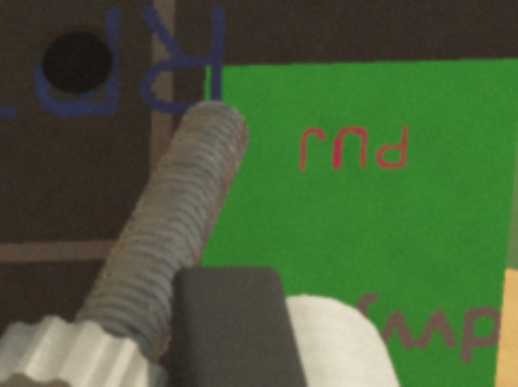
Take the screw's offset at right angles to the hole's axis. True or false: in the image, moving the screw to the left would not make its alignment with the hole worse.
True
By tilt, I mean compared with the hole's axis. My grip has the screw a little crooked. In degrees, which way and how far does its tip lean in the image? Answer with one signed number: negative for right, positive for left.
-20°
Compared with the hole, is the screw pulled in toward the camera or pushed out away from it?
Pushed out
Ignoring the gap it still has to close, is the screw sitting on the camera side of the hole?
No
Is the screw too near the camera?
No
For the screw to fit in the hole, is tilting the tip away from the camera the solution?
No
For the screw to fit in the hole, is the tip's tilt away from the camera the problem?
Yes
